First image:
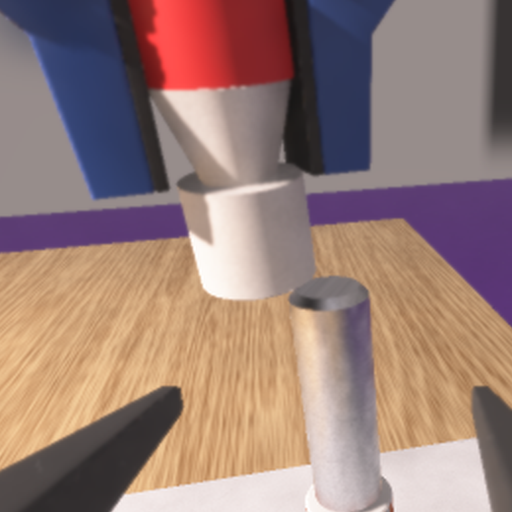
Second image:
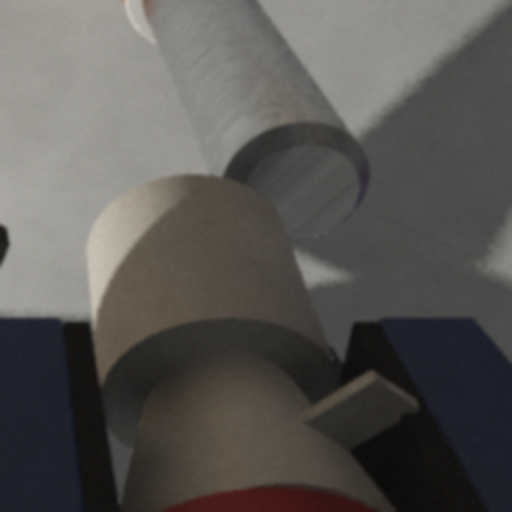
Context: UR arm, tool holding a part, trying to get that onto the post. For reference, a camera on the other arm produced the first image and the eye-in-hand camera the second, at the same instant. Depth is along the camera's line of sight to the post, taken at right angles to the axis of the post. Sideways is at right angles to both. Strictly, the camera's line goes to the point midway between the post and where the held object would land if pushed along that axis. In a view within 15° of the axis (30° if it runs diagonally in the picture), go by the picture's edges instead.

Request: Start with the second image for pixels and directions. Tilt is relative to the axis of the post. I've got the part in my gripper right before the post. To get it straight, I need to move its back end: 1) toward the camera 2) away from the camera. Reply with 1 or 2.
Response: 1
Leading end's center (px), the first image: [260, 275]
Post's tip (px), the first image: [328, 286]
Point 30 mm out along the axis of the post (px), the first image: [314, 145]
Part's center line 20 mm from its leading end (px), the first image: [241, 177]
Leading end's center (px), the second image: [185, 248]
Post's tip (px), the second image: [299, 194]
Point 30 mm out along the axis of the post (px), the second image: [410, 398]
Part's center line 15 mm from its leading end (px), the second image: [208, 355]
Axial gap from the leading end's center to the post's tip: 6 mm
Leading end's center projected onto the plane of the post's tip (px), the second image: [174, 214]
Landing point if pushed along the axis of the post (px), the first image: [264, 303]
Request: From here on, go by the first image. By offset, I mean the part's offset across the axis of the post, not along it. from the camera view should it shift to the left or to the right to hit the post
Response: to the right
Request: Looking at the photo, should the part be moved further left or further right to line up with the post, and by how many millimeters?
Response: Further right, 14 mm
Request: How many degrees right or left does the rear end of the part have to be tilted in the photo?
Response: 2° right.
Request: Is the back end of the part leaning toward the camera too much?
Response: Yes
